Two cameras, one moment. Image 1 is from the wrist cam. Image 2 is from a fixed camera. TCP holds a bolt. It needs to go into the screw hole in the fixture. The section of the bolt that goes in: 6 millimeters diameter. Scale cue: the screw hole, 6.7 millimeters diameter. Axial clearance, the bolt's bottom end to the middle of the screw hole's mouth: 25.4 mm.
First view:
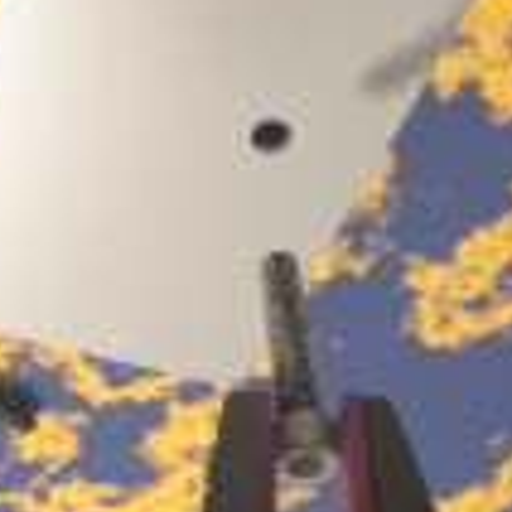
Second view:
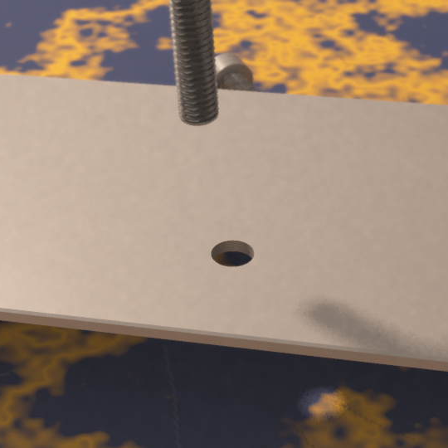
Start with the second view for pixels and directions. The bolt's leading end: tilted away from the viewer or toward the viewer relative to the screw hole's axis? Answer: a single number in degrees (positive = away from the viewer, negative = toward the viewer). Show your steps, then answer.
Leading end at (199, 115)
10 mm back along its center line: (194, 56)
If it were straight, that would be at (197, 56)
The difference has a component of 0.3 px toward the viewer
At about 3.57 px/mm, that's 0.3 / 3.57 = 0.1 mm
Its rear end leans asin(0.1 / 10) = 1° that way, so its leading end points away from the viewer
Answer: +1
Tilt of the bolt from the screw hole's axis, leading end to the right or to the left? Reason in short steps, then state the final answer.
Leading end at (199, 115)
10 mm back along its center line: (194, 56)
If it were straight, that would be at (197, 56)
The difference has a component of 2.9 px to the left
At about 7.07 px/mm, that's 2.9 / 7.07 = 0.4 mm
Its rear end leans asin(0.4 / 10) = 2° that way, so its leading end points to the right
Answer: Right
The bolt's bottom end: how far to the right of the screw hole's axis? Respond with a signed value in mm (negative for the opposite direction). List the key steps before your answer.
Leading end at (199, 115), screw hole at (232, 253)
Gap along the axis ≈ 25.4 mm
Pushed straight in, it lands at (202, 252)
Its miss has a component of 29.9 px to the left
Scale that way ≈ 6.42 px/mm
Offset = 29.9 / 6.42 = 4.7 mm
Answer: -4.7
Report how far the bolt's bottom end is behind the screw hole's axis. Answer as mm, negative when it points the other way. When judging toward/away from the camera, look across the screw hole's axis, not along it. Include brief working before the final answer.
The second view: leading end at (199, 115), screw hole at (232, 253)
The first view: leading end at (278, 264), screw hole at (270, 136)
Let g be the gap along the axis, d the offset away from the second view's camera, and s the offset to the right in the second view
s ≈ -4.7 mm
In the second view it looks 20.2 mm out along the axis: 0.79 g + 0.62 d + 0.01 s = 20.2
In the first view it looks -1.9 mm across the axis (right is positive): -0.94 d + 0.35 s = -1.9
Solving: g = 25.4 mm, d = 0.3 mm
Answer: +0.3
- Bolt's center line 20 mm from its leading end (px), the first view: (293, 370)
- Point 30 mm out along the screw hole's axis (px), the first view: (291, 261)
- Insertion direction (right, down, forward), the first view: [-0.07, -0.66, 0.75]
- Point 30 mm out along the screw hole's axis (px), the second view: (230, 89)
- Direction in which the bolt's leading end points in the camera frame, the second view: [0.12, 0.79, 0.60]
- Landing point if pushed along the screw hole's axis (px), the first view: (262, 159)
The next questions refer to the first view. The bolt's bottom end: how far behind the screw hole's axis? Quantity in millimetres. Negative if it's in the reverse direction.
+4.3
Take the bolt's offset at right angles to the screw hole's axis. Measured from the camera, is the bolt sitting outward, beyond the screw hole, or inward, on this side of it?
Outward
